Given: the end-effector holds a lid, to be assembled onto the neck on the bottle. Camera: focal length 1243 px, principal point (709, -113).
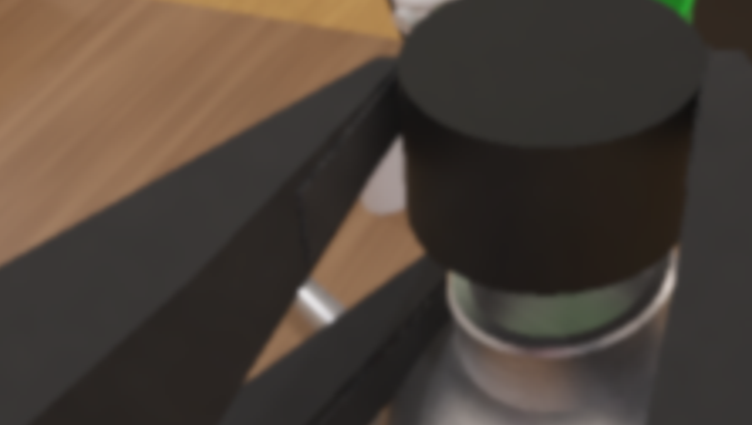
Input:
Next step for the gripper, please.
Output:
Tilt the lid's tail end 6.4 degrees left, pivoting on its leading end. Then slide it straight on.
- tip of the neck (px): (562, 262)
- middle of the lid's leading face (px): (553, 193)
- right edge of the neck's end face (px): (670, 242)
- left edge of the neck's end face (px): (451, 282)
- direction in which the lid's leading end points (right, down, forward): [-0.06, 0.90, 0.43]
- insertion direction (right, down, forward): [0.04, 0.88, 0.47]
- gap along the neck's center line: 11.4 mm
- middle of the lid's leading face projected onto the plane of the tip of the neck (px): (562, 261)
